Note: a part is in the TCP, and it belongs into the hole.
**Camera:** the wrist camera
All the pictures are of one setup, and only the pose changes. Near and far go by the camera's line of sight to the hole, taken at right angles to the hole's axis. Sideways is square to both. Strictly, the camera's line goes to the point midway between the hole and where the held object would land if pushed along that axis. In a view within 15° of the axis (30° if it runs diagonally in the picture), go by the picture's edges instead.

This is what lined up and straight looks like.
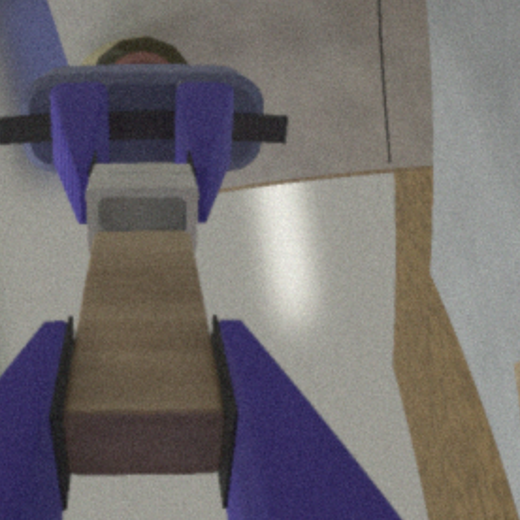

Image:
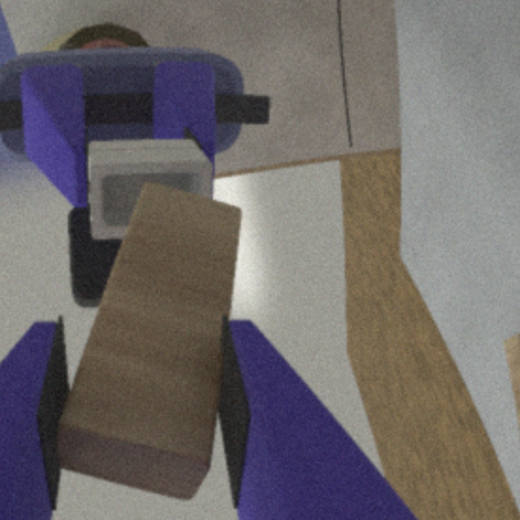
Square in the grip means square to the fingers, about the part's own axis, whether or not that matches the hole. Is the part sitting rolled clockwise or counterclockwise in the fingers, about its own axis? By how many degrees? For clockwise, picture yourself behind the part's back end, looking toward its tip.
Clockwise, 11°
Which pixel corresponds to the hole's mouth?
(151, 200)
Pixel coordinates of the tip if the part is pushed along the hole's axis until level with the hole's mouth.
(179, 196)

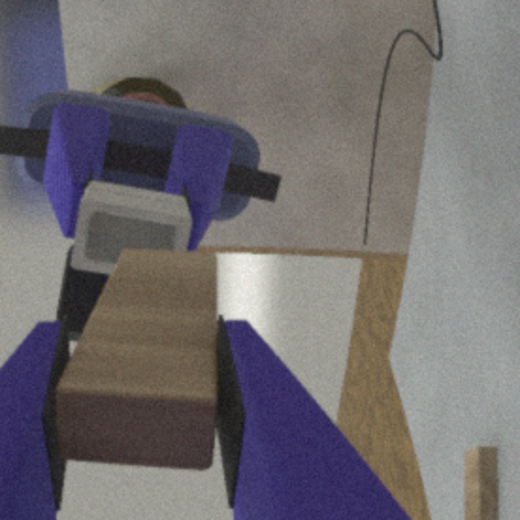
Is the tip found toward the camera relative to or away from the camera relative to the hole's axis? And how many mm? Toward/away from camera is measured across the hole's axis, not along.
Away, 2.1 mm
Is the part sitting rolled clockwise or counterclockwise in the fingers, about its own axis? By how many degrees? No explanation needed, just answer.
Clockwise, 1°
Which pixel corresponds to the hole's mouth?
(130, 243)
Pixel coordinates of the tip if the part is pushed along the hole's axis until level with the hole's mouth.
(166, 250)

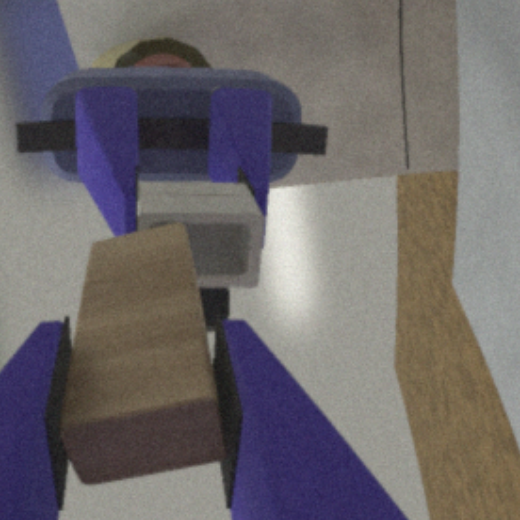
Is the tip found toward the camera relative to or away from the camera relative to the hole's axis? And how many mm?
Toward, 1.4 mm
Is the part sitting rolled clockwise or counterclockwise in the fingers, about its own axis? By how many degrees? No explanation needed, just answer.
Counterclockwise, 14°
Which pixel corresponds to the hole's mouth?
(200, 251)
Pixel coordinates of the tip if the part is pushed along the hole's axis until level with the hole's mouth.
(142, 251)

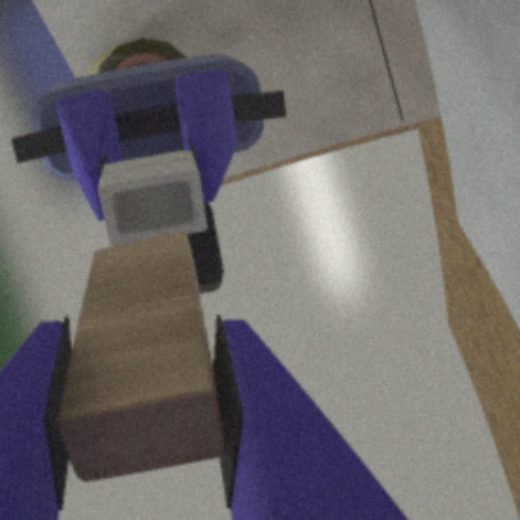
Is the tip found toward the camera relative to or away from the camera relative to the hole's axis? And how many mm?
Away, 0.3 mm
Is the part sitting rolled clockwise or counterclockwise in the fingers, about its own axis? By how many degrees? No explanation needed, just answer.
Counterclockwise, 14°
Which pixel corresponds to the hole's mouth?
(153, 208)
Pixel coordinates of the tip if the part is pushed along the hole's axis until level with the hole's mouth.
(144, 209)

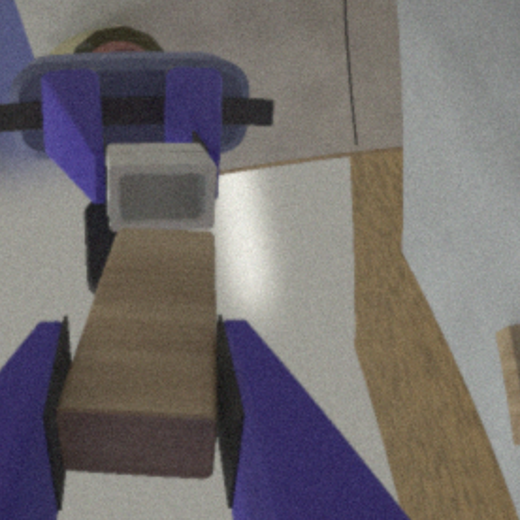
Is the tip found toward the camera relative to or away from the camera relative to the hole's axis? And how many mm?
Away, 2.4 mm
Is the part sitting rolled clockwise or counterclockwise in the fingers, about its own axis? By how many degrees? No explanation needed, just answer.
0°
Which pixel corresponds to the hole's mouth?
(162, 197)
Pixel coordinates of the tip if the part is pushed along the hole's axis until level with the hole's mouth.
(153, 210)

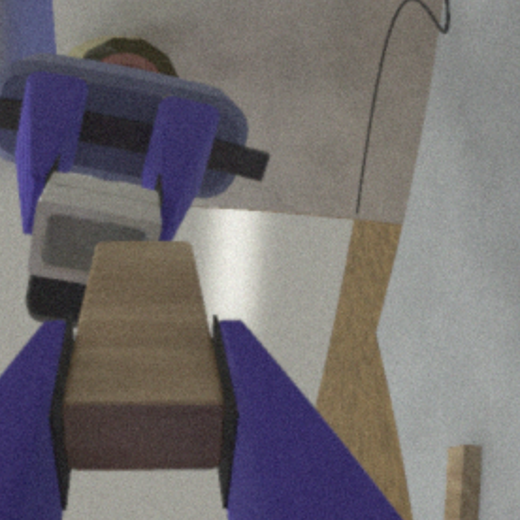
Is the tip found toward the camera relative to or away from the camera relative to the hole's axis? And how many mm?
Away, 1.8 mm
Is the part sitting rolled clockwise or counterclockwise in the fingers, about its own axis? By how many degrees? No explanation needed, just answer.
0°
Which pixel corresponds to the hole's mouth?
(92, 248)
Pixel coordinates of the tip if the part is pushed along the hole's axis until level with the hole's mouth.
(144, 260)

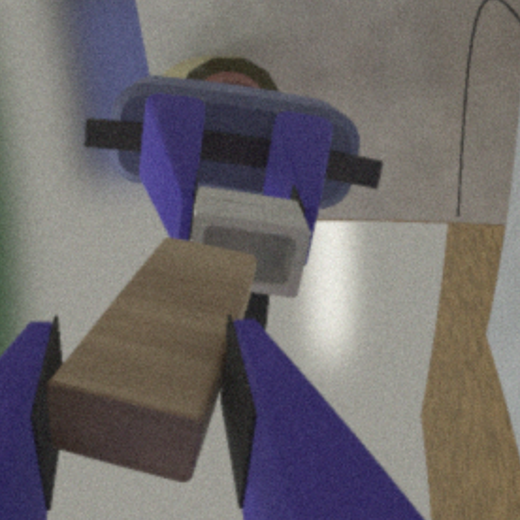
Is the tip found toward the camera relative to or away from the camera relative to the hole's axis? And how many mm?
Toward, 1.7 mm
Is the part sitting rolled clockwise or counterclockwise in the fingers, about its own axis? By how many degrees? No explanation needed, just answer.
Clockwise, 6°
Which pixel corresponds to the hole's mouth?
(247, 256)
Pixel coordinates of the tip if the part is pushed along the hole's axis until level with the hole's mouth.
(207, 250)
